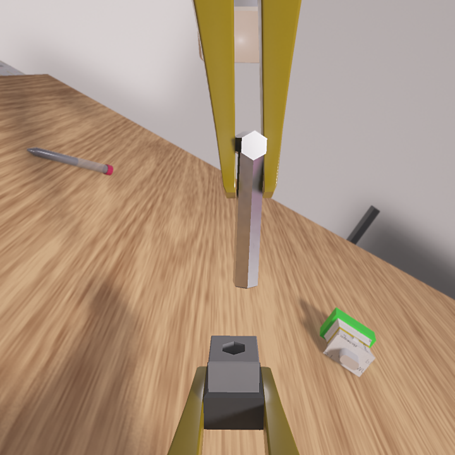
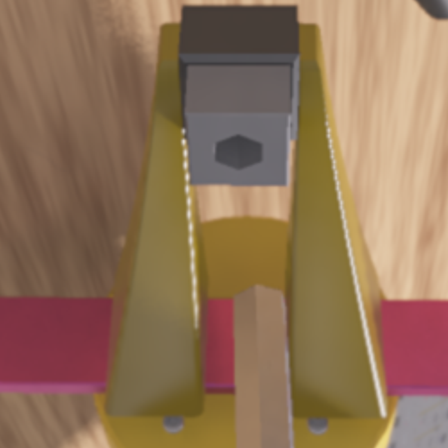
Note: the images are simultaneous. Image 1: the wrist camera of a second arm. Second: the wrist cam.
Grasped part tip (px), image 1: (245, 284)
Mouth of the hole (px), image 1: (233, 347)
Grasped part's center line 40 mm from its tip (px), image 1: (251, 151)
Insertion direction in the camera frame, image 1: [0.00, 0.97, 0.24]
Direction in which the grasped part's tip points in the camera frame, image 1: [-0.03, 0.98, 0.21]
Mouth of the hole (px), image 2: (238, 152)
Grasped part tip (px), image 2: (259, 298)
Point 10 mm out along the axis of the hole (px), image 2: (237, 203)
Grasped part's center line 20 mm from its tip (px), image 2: (264, 424)
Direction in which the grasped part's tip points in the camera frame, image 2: [-0.02, -0.70, 0.72]
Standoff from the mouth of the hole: 23.9 mm
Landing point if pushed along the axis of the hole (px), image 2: (260, 171)
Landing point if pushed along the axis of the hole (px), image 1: (244, 355)
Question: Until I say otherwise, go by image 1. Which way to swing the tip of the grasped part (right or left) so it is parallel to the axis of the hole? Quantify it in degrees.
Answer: Right, 2 deg
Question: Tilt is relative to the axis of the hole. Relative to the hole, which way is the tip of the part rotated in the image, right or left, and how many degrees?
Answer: Left, 2 degrees
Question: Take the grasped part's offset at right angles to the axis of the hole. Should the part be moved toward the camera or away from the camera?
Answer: away from the camera
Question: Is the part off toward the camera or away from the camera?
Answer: toward the camera
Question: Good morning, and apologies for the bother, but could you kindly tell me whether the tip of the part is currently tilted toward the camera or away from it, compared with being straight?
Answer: Toward
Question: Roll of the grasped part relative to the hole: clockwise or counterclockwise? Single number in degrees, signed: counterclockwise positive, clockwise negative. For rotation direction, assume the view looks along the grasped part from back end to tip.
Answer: 9
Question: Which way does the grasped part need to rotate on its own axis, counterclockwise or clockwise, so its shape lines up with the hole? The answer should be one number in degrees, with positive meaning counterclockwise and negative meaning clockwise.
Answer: -9
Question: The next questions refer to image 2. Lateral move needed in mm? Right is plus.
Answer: -3.4 mm
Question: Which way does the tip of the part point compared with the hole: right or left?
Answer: Left
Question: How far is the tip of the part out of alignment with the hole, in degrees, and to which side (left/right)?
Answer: 2 degrees, left
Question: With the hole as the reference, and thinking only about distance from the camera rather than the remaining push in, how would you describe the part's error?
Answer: Further from the camera than the target
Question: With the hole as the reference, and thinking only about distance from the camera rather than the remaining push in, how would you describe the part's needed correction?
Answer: Closer to the camera
